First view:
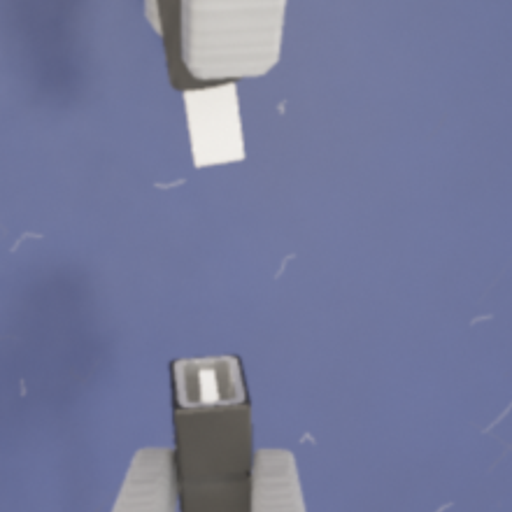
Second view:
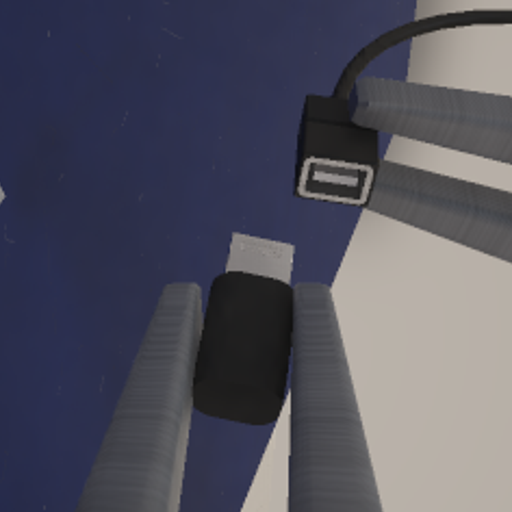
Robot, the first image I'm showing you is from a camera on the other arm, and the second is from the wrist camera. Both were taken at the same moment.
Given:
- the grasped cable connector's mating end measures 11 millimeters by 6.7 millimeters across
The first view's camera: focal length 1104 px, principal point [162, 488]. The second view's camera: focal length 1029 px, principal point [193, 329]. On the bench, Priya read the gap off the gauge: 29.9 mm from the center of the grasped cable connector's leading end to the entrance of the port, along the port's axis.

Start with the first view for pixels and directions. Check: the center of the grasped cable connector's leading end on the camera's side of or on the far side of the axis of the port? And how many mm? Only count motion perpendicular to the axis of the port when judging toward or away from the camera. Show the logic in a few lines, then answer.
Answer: The first view: tip at [218, 150], port at [208, 381]
The second view: tip at [260, 250], port at [335, 181]
Let g be the gap along the axis, d the offset away from the first view's camera, and s the offset to the right in the first view
s ≈ 2.6 mm
In the first view it looks 32.8 mm out along the axis: 0.86 g + 0.51 d = 32.8
In the second view it looks -12.9 mm across the axis (right is positive): -0.97 d + 0.25 s = -12.9
Solving: g = 29.9 mm, d = 14.0 mm
Answer: 14.0 mm to the far side
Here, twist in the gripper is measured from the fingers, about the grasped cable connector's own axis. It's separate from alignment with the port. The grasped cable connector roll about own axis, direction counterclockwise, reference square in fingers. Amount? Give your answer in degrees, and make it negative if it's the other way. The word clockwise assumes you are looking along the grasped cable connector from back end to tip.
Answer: -13
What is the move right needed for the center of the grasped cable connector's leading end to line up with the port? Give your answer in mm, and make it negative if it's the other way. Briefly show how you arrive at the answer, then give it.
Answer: Tip at [218, 150], port at [208, 381]
Gap along the axis ≈ 29.9 mm
Pushed straight in, it lands at [223, 335]
Its miss has a component of 16.8 px right
Scale that way ≈ 6.5 px/mm
Offset = 16.8 / 6.5 = 2.6 mm
Answer: -2.6
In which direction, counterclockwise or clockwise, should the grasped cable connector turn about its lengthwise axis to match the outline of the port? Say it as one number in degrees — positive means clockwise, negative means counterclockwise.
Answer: -3
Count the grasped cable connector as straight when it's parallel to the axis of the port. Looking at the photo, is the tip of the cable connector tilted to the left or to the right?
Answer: To the right.
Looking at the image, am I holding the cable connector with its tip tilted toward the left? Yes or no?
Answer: No
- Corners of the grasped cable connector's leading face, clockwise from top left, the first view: [194, 142], [239, 134], [243, 159], [196, 167]
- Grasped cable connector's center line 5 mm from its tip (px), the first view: [213, 115]
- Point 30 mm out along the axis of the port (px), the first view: [200, 186]
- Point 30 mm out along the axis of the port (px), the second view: [332, 278]
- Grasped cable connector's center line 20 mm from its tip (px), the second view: [246, 336]
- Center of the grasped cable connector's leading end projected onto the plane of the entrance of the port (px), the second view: [270, 156]
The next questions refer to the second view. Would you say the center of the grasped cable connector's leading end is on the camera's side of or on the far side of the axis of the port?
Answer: Camera's side
